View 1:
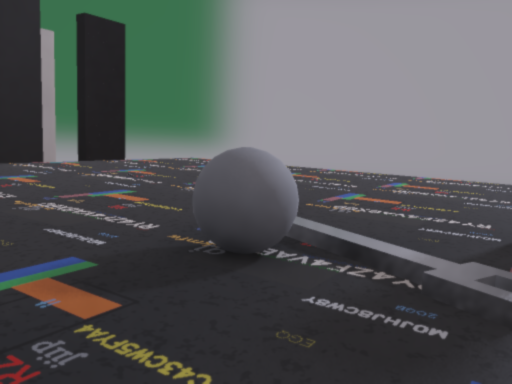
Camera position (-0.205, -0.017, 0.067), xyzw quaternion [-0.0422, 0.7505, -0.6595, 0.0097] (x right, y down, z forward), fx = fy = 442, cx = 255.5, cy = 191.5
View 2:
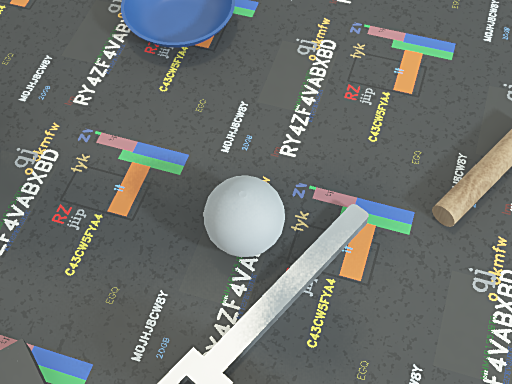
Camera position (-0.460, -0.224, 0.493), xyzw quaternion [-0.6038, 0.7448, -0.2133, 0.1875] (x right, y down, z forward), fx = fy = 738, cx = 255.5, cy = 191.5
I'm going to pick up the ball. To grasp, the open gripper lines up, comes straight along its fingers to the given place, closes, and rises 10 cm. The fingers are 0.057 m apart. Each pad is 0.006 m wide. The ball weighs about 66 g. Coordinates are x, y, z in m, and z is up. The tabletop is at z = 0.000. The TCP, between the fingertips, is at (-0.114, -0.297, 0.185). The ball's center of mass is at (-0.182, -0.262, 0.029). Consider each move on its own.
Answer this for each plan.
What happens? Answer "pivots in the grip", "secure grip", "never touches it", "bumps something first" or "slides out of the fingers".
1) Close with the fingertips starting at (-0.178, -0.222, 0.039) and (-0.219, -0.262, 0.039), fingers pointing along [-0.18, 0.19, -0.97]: slides out of the fingers
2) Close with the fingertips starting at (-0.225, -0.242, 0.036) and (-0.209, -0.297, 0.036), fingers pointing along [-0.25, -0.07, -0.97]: never touches it
